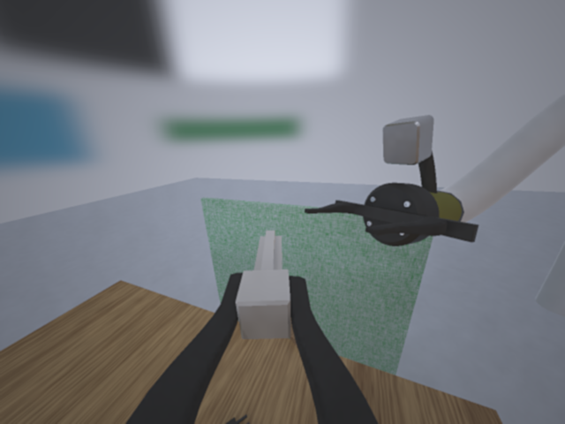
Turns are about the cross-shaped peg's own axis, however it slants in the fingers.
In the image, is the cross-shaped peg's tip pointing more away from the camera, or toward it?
away
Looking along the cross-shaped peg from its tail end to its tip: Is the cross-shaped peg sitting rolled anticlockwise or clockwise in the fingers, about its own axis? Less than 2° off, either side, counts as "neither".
anticlockwise
